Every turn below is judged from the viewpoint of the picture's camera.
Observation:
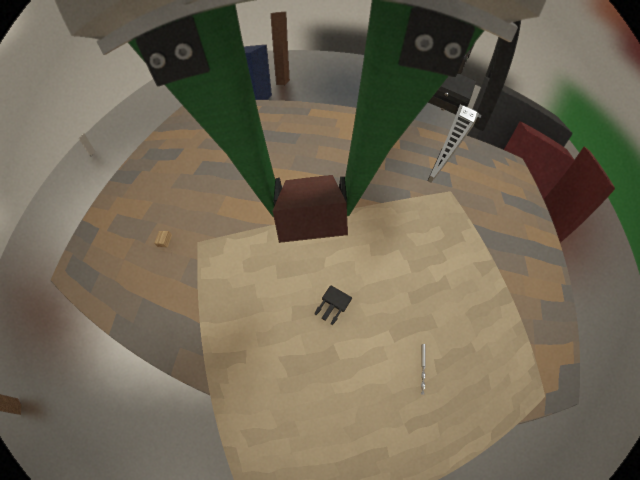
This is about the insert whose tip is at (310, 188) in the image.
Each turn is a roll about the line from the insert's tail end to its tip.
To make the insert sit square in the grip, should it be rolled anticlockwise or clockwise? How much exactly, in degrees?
5° clockwise
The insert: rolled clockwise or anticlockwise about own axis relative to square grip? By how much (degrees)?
5° anticlockwise
